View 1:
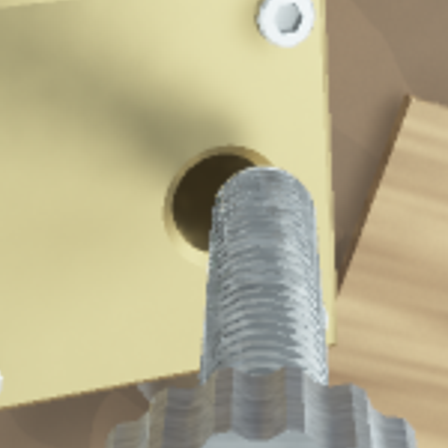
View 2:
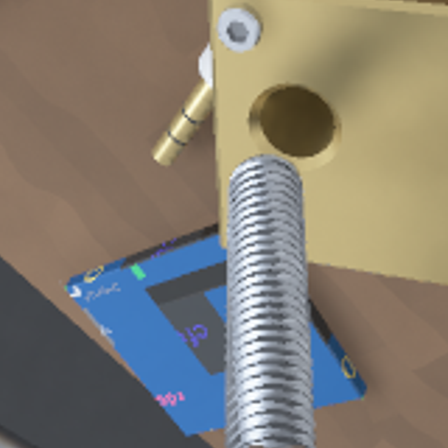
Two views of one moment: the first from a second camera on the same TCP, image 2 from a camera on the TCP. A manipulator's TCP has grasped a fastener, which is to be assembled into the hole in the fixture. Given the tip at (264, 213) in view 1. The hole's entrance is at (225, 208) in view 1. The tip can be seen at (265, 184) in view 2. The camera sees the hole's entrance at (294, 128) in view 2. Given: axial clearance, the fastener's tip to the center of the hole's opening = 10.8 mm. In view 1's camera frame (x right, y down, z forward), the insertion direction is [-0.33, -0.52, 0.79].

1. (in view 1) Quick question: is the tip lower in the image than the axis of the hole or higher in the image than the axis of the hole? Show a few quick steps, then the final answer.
Tip at (264, 213), hole at (225, 208)
Gap along the axis ≈ 10.8 mm
Pushed straight in, it lands at (237, 182)
Its miss has a component of 24.9 px up in the image
Scale that way ≈ 7.97 px/mm
Offset = 24.9 / 7.97 = 3.1 mm
So: higher
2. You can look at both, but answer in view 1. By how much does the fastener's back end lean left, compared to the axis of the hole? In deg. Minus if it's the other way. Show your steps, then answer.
Tip at (264, 213)
50 mm back along its center line: (264, 429)
If it were straight, that would be at (431, 407)
The difference has a component of 160.7 px left
At about 10.91 px/mm, that's 160.7 / 10.91 = 14.7 mm
Its back end leans asin(14.7 / 50) = 17° that way, so its tip points right
So: 17
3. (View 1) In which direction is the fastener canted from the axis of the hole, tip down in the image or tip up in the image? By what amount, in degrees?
up, 1°
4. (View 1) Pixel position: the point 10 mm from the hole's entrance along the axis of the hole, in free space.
(249, 238)
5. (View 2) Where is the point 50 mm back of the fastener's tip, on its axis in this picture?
(269, 422)
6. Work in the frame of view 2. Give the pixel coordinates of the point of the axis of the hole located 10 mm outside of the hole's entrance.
(277, 166)
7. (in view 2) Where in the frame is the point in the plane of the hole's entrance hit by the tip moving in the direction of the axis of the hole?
(284, 143)
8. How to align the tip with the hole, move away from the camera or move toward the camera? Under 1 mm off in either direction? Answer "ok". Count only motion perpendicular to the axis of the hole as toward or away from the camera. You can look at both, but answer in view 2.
toward
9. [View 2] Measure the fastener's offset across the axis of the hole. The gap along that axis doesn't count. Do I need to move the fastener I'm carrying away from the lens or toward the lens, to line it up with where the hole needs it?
I need to move it toward the lens.
